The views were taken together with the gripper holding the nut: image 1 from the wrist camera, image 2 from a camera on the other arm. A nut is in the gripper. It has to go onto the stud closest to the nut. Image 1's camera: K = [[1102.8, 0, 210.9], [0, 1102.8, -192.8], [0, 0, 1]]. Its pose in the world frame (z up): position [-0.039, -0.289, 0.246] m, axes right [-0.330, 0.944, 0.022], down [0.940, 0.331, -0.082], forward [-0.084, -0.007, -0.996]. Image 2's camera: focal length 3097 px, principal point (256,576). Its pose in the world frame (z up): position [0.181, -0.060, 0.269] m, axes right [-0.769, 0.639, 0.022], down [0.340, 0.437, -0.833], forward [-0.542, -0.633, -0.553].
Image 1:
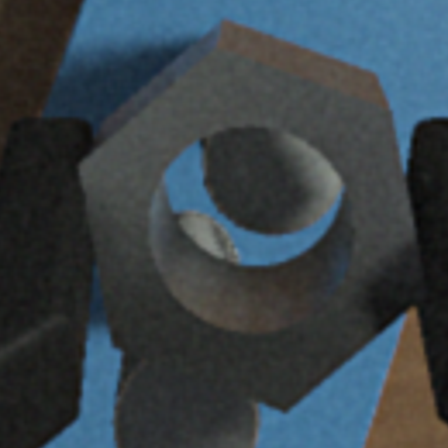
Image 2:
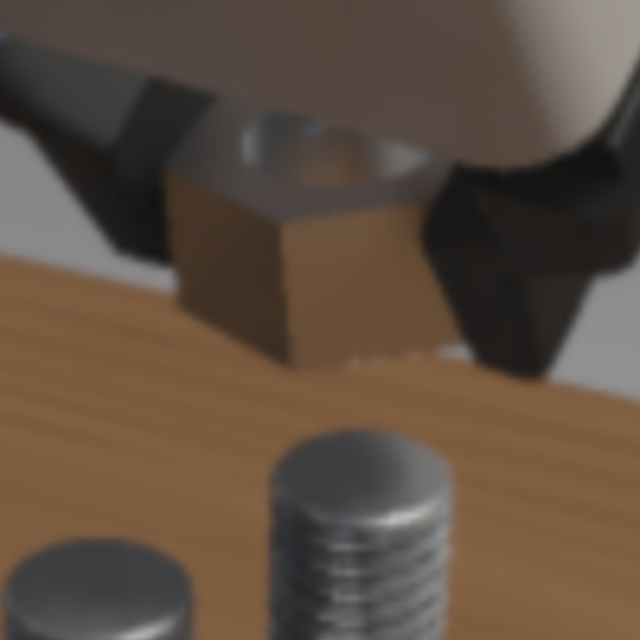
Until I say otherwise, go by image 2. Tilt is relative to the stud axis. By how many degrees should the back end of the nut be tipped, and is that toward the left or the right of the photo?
5.6°, toward the right.
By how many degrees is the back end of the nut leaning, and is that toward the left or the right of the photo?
5.6°, toward the left.
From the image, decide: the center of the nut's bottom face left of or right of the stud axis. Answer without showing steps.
left
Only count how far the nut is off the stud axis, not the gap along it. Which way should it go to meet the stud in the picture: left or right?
Right
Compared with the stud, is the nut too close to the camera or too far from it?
Too far
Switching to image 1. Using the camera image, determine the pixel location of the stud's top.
(274,163)
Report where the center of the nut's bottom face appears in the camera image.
(254,175)
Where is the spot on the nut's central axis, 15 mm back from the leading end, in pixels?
(251,222)
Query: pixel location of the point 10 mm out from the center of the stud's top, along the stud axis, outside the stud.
(281,182)
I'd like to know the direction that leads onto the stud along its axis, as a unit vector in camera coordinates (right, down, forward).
[-0.02, 0.08, 1.00]
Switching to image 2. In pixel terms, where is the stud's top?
(362,472)
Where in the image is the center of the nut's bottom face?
(352,285)
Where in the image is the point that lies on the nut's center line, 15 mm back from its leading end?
(343,156)
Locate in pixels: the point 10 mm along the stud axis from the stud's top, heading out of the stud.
(366,391)
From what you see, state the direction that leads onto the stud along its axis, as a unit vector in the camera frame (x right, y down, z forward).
[-0.02, 0.83, 0.55]
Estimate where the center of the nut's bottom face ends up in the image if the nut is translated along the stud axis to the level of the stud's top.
(345,449)
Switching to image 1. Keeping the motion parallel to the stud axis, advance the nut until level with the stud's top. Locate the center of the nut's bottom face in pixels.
(245,138)
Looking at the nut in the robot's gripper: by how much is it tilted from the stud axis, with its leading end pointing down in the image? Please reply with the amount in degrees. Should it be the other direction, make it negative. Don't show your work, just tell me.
-3.6
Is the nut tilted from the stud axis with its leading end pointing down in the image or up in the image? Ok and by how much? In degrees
up, 3.6 degrees
